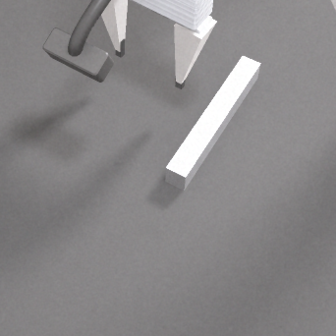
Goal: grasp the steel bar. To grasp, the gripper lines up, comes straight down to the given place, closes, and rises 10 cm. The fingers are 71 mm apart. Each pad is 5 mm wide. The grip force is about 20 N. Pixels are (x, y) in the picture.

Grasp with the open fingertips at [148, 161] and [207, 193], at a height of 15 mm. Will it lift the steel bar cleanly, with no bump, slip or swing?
No
